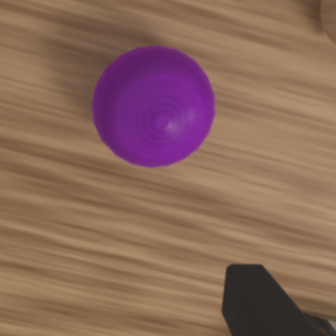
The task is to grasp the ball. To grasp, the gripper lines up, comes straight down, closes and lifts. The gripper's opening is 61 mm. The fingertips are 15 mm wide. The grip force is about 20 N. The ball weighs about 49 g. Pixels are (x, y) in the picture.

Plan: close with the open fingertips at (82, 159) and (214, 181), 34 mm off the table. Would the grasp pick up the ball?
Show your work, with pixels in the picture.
Way in: clear.
The fingers overlap it by 11 mm from their tips.
They only catch its edge, so the first finger pushes it aside.
Answer: No.
